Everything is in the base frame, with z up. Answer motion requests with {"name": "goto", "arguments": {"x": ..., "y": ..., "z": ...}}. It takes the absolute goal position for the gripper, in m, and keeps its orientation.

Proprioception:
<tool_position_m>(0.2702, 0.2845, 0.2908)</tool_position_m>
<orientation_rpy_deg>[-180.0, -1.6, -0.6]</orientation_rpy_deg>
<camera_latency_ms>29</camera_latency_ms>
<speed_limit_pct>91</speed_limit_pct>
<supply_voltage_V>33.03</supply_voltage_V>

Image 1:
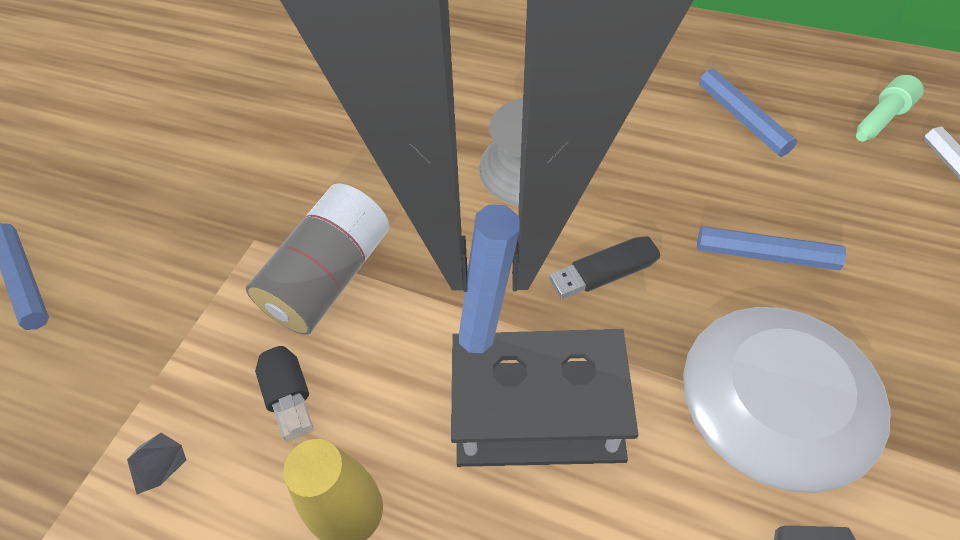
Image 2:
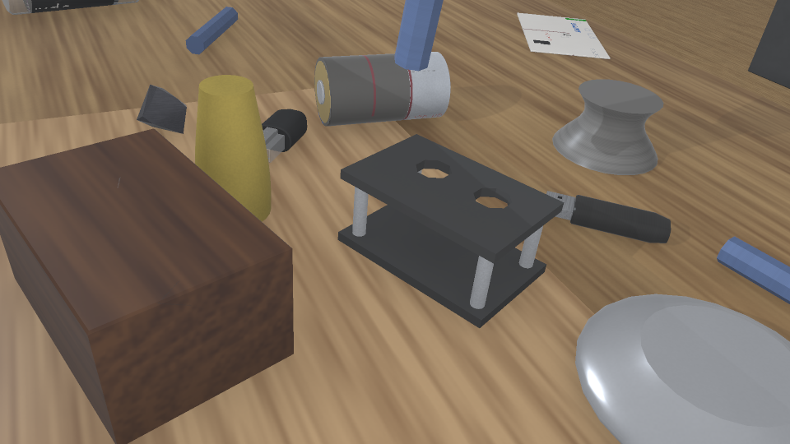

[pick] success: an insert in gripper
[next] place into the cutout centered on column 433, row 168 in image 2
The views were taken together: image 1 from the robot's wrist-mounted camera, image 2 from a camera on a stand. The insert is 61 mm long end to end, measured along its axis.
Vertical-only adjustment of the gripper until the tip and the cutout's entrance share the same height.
{"name": "goto", "arguments": {"x": 0.2702, "y": 0.2845, "z": 0.2532}}
